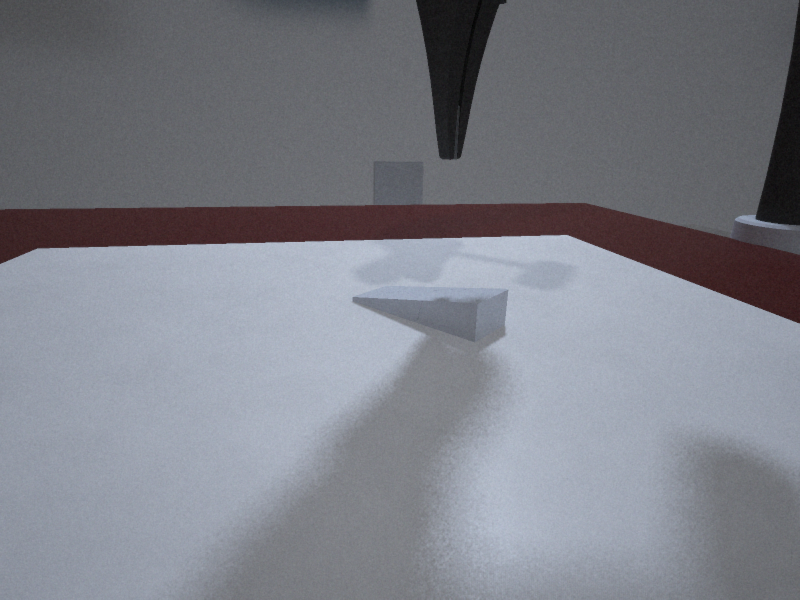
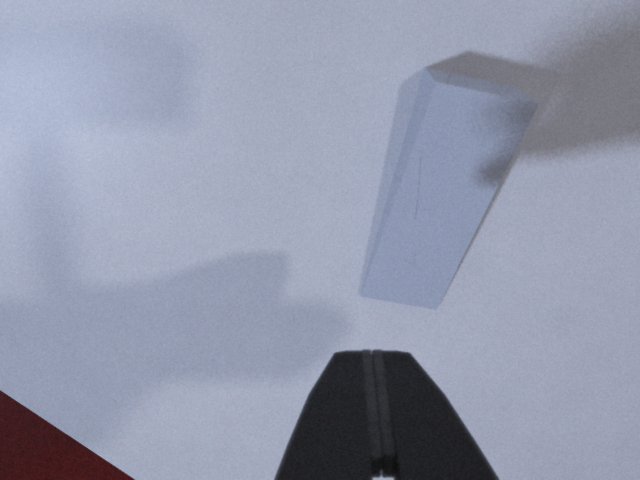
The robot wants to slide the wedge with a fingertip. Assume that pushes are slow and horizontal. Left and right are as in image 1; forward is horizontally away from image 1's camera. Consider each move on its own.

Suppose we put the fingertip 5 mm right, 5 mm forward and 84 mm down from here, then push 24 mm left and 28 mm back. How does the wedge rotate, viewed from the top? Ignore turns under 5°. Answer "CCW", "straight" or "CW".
CCW

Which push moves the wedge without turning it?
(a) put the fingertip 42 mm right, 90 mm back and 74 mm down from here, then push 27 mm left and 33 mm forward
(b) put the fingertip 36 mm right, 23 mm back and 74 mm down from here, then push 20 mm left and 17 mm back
(a)

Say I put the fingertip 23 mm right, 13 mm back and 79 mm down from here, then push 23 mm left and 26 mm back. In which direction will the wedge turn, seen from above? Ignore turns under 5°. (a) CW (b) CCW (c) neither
a

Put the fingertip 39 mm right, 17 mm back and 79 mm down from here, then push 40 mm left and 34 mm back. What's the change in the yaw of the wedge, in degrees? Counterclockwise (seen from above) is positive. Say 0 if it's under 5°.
-39

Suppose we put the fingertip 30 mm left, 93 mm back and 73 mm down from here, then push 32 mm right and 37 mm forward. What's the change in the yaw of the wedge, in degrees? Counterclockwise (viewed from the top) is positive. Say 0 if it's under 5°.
13

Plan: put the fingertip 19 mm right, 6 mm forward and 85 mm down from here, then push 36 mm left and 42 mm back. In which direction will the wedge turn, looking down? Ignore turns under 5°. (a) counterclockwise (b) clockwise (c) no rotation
a

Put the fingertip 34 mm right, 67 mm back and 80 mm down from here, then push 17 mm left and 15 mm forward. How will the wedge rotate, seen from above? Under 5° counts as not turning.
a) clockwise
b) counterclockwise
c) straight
c

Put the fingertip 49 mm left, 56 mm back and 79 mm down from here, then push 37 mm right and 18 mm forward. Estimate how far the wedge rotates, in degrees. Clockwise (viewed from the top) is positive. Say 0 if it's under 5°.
0

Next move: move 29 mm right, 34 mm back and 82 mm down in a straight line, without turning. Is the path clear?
No.

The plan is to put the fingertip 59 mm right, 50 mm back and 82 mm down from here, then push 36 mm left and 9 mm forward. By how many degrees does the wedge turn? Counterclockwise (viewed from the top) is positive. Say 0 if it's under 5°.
0
